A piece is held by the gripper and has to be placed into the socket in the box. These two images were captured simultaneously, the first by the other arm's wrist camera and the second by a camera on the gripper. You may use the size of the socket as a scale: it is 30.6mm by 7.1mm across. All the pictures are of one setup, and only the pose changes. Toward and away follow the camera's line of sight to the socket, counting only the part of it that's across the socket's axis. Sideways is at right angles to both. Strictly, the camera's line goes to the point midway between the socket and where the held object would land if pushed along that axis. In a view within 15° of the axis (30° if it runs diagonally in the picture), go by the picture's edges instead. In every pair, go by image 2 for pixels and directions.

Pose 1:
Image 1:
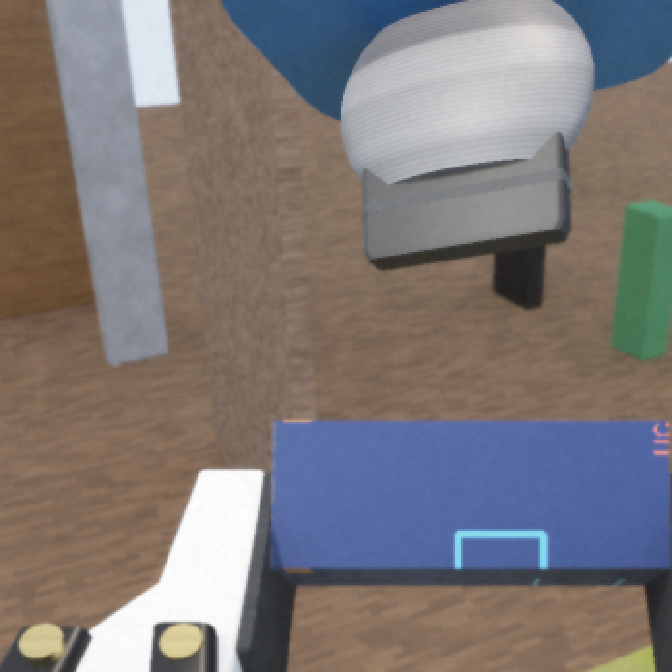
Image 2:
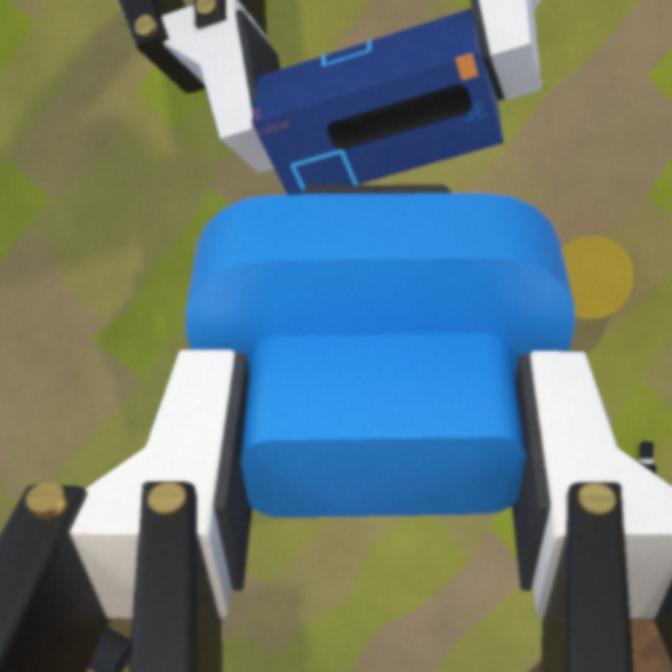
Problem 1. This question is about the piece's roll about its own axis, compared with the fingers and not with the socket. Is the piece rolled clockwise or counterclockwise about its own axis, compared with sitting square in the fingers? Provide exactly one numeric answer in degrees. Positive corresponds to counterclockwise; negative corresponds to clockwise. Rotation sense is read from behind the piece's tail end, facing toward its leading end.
0
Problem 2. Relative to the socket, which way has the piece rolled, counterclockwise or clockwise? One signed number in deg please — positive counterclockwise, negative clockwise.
-19
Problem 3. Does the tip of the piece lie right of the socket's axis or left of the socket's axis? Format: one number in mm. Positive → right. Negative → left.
-4
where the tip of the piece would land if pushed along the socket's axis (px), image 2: (377, 121)

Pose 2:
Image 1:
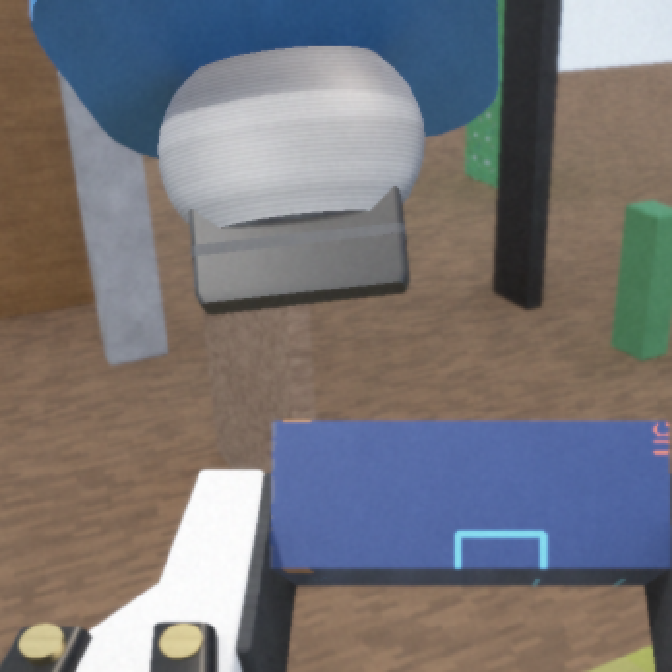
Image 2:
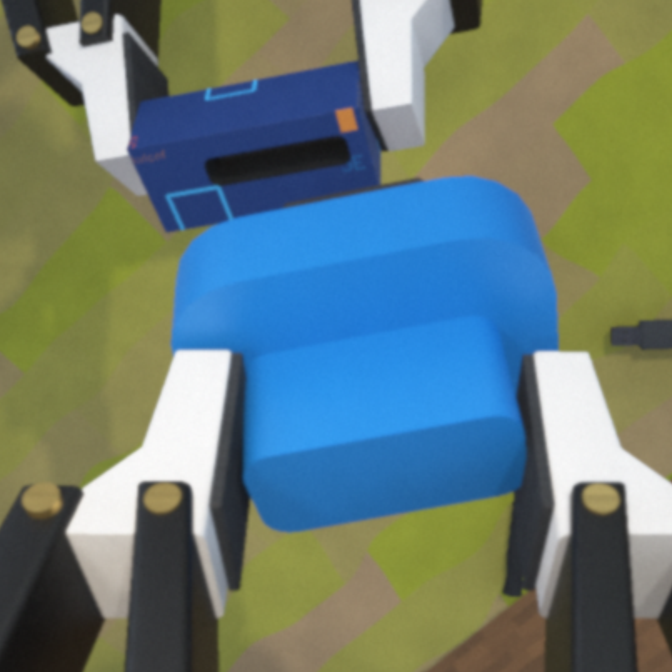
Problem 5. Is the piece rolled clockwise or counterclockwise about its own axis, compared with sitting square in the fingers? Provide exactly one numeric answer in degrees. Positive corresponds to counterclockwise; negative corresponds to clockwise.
+10
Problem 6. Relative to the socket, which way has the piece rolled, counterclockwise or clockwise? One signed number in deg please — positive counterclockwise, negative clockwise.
-2
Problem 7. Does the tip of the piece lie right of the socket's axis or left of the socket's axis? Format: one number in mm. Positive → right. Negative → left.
+16
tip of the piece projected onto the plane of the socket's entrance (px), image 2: (356, 144)

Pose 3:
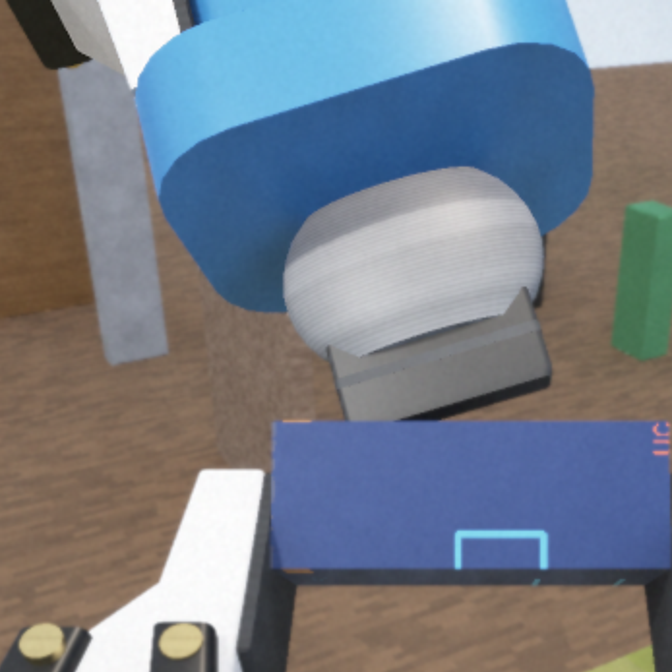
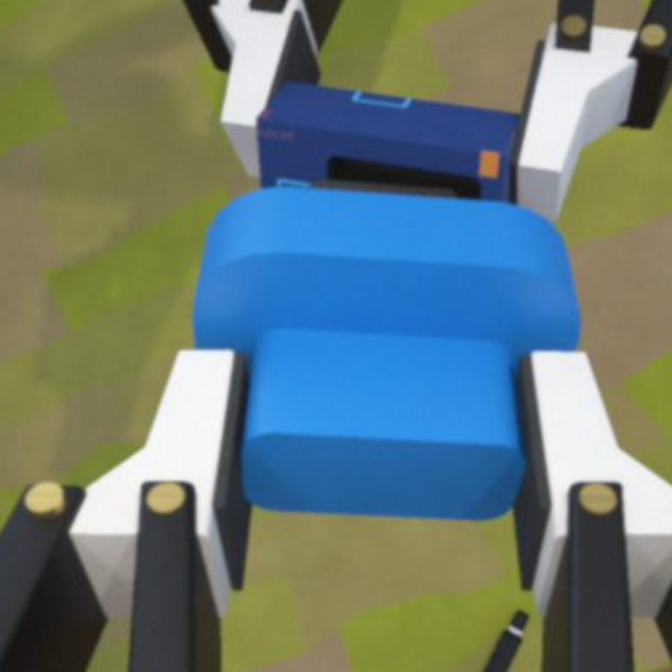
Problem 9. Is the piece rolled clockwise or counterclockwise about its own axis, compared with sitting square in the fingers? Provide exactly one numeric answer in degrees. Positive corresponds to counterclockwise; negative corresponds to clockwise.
-5
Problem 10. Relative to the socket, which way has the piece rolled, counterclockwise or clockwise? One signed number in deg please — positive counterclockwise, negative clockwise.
-5
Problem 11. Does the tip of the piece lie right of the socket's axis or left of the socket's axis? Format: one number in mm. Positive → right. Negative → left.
-2
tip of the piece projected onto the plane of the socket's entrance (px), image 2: (388, 184)

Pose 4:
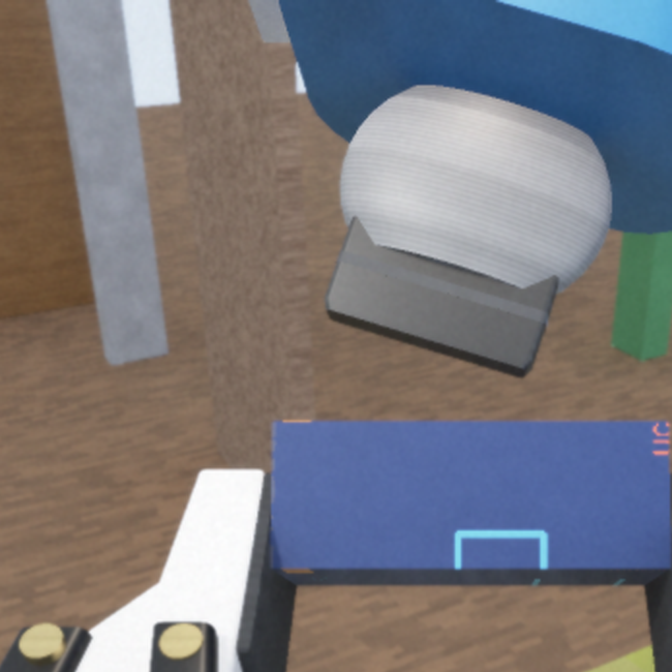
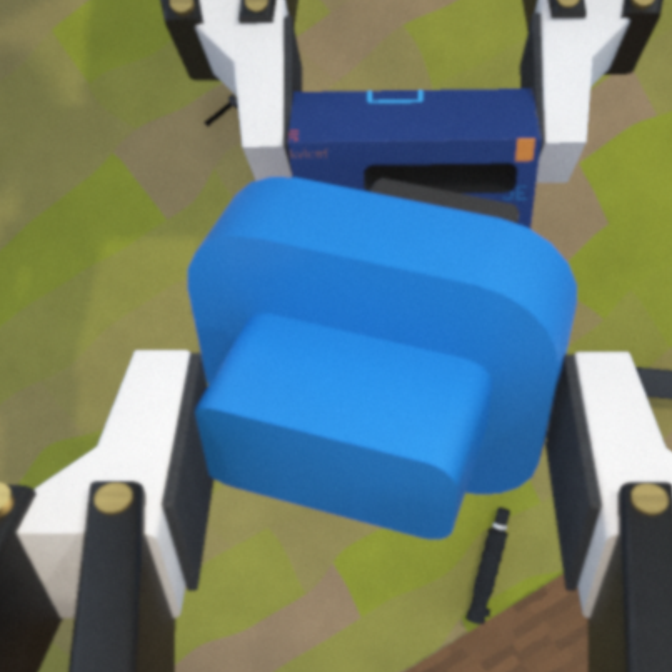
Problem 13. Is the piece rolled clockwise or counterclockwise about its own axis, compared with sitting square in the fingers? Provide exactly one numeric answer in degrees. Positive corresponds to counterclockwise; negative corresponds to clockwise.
0
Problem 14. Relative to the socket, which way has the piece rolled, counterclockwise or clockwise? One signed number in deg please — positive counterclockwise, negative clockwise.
-1
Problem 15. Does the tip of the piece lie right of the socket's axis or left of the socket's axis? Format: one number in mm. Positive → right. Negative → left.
+1
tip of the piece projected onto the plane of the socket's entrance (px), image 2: (444, 165)

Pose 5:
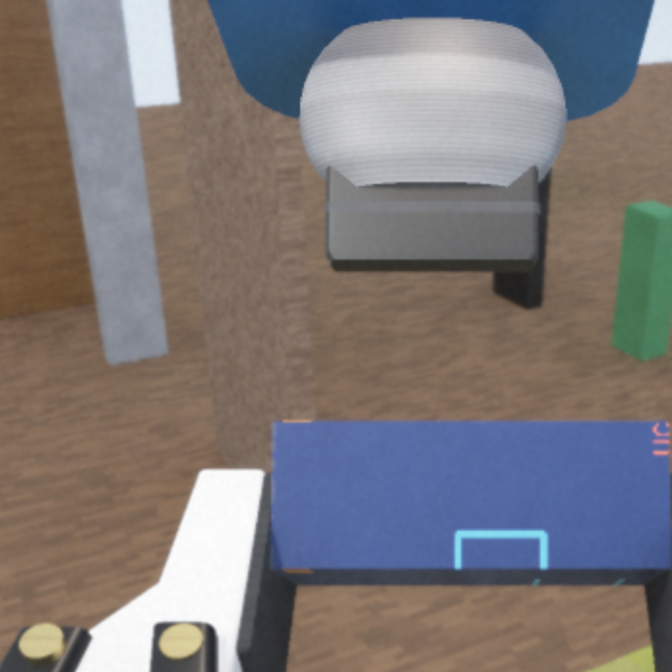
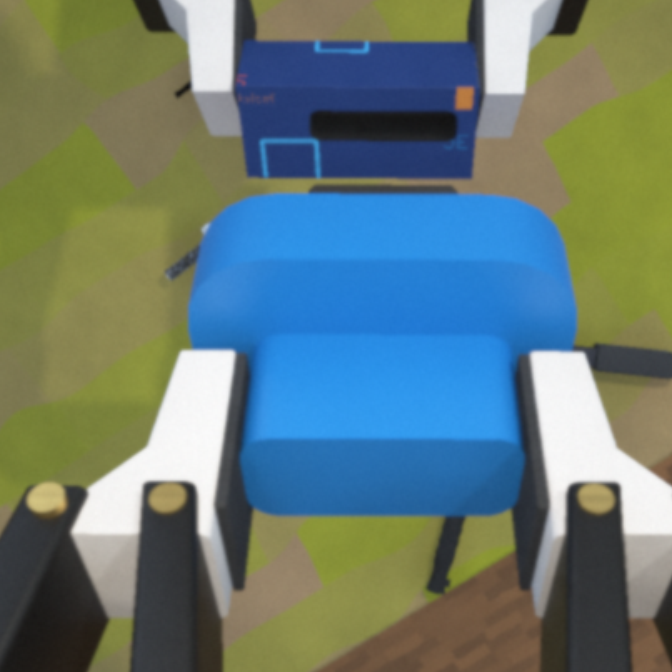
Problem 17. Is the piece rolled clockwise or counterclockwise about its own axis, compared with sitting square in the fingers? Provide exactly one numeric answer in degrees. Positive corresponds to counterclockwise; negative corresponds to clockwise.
0
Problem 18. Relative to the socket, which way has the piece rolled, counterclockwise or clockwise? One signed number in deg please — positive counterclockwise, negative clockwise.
0
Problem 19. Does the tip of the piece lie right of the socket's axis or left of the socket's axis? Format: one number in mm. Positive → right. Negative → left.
0
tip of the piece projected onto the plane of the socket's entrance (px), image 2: (383, 126)

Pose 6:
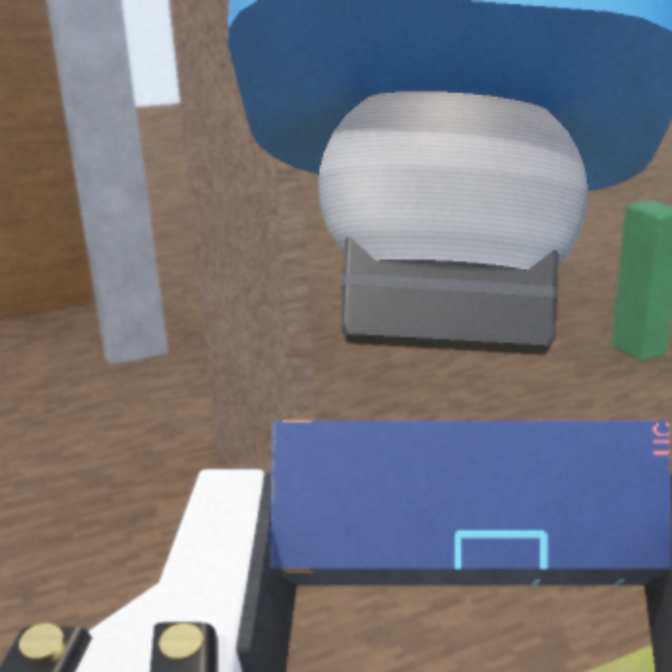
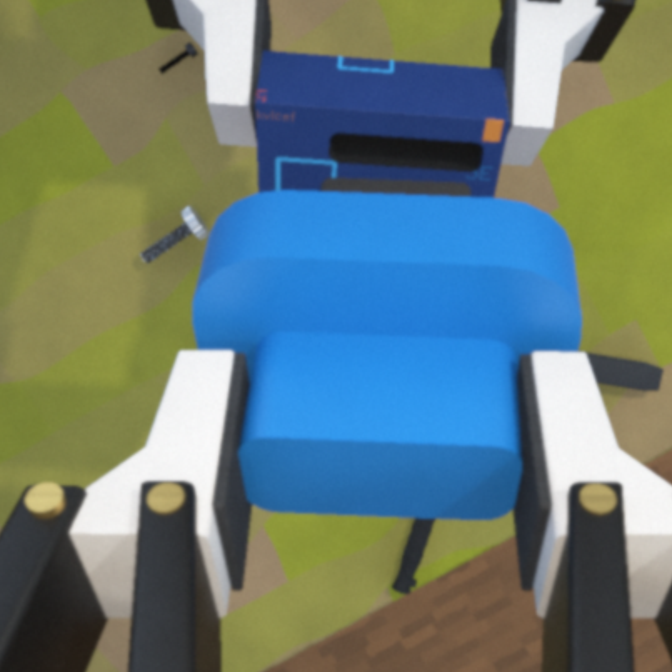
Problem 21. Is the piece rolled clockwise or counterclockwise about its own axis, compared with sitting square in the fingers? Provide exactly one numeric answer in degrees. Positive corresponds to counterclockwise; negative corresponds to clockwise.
0
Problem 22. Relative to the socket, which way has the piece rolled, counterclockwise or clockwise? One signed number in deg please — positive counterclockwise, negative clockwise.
+4
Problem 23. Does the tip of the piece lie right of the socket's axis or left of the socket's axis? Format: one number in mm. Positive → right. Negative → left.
-2
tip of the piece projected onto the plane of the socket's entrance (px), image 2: (395, 150)
